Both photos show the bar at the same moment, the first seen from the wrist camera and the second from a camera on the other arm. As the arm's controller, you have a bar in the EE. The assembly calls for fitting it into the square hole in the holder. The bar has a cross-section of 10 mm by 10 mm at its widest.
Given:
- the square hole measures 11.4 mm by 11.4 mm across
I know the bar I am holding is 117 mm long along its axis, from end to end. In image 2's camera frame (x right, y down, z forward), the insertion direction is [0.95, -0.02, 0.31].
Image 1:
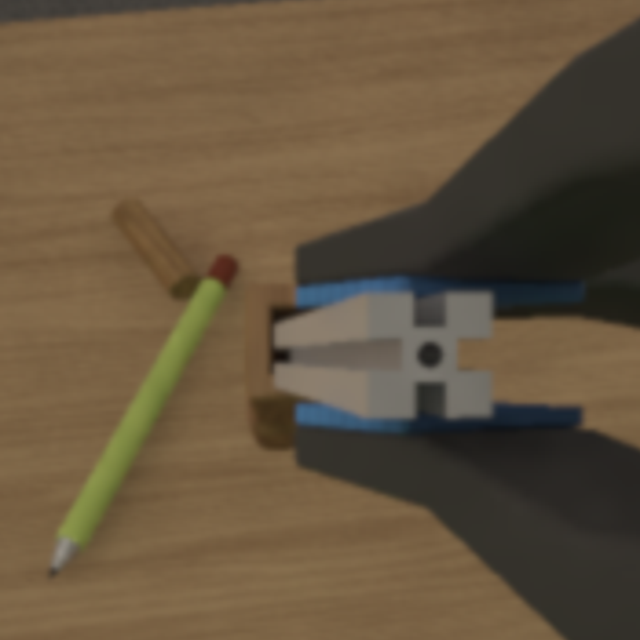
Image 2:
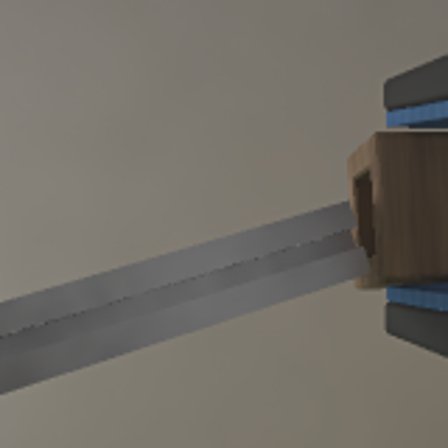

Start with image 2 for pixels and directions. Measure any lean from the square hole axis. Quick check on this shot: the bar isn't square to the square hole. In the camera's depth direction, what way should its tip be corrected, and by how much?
Toward the camera, 9°
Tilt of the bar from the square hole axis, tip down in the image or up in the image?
Up
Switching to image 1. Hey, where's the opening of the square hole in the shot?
(305, 338)
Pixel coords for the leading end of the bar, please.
(305, 355)
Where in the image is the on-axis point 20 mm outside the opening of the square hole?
(299, 303)
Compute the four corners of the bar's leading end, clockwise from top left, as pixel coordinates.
(274, 325), (335, 324), (336, 386), (274, 386)
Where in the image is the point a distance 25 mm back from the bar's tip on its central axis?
(319, 355)
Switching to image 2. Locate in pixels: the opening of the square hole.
(363, 214)
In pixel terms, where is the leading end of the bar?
(348, 241)
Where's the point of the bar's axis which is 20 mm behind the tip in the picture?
(205, 285)
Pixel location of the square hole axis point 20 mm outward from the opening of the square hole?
(213, 220)
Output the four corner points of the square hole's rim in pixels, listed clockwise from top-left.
(353, 179), (370, 166), (375, 252), (357, 260)
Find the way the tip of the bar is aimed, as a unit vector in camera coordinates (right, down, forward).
[0.86, -0.25, 0.45]
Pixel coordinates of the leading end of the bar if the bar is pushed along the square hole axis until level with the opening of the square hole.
(365, 240)
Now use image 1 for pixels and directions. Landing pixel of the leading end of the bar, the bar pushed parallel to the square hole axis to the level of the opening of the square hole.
(305, 359)
